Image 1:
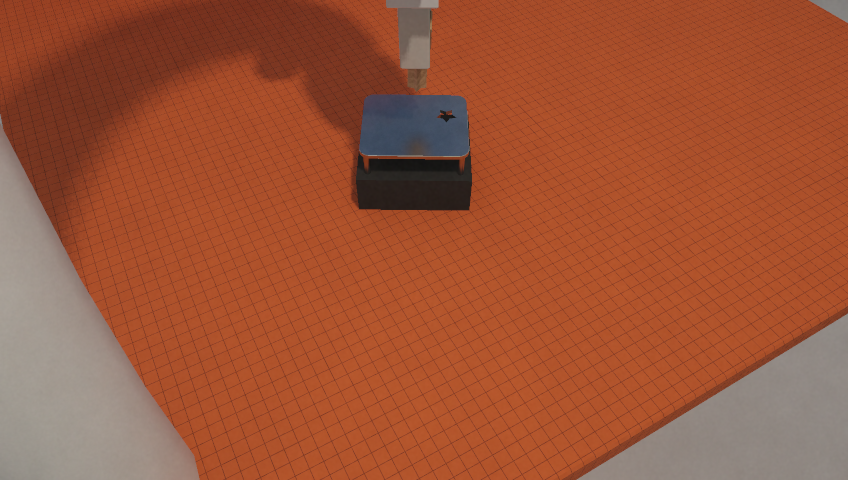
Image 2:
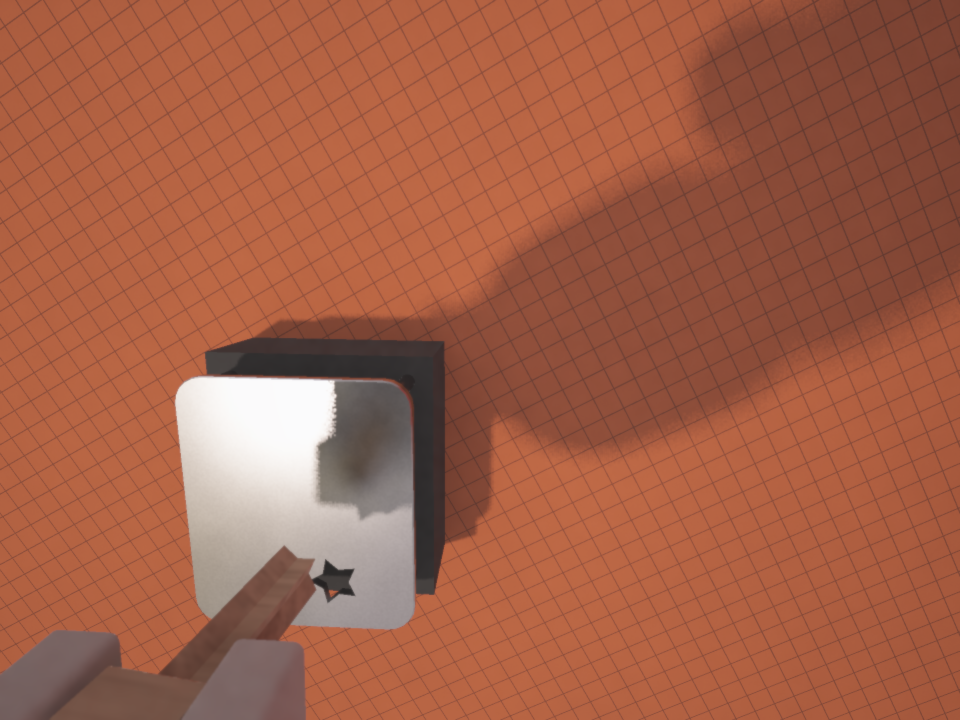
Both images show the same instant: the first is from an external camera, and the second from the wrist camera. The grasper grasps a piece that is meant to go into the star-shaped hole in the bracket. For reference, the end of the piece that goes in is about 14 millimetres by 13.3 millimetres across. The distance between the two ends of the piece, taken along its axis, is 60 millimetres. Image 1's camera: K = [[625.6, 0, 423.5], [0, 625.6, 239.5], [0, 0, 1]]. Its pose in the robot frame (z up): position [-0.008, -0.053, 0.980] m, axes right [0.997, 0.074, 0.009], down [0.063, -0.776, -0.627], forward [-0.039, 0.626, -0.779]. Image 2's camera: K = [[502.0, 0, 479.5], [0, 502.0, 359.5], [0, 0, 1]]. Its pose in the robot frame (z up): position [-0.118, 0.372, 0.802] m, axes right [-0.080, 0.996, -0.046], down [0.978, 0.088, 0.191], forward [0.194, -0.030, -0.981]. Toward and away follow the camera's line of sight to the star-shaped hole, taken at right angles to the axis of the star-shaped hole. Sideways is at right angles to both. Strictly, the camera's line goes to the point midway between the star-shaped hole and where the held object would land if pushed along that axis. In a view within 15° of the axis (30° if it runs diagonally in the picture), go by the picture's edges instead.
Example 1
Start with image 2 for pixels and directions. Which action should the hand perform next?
Tilt the piece's rear end 5.6° right and 4.1° closer to the camera, pivoting on its tip. Move the piece 11 mm right and 20 mm farther from the camera. Then push it straight in.
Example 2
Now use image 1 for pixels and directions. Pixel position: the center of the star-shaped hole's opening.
(446, 115)
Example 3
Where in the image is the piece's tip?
(417, 85)
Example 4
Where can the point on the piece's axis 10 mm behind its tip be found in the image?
(417, 74)
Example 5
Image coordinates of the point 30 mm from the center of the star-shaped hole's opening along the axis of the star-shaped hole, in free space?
(447, 83)
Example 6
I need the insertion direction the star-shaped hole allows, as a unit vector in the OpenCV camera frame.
[-0.01, 0.63, 0.78]
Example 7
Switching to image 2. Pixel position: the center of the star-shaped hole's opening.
(334, 581)
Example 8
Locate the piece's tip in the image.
(293, 571)
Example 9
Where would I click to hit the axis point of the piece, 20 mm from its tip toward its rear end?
(244, 628)
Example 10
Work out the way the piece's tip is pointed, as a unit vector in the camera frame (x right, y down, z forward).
[0.17, -0.20, 0.97]
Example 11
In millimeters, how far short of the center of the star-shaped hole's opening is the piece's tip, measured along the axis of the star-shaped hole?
28 mm
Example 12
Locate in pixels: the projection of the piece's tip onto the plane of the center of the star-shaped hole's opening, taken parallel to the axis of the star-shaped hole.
(331, 515)
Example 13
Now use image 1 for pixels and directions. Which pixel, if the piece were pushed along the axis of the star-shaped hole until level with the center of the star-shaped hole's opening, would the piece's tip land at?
(417, 114)
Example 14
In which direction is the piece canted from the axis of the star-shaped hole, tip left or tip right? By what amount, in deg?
0.9° left
